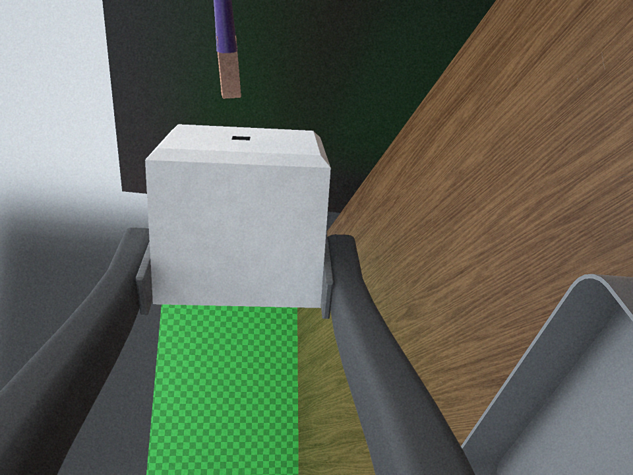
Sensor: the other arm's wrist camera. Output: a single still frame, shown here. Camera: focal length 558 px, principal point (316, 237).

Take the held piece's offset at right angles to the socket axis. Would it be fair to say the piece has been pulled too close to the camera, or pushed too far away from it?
pulled
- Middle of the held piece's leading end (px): (231, 96)
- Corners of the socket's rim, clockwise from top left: (232, 135), (250, 136), (249, 140), (231, 139)
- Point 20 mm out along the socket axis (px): (242, 46)
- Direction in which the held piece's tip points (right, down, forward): [0.03, 0.90, 0.43]
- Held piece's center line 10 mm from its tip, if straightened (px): (231, 46)
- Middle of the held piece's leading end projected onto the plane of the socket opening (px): (231, 144)
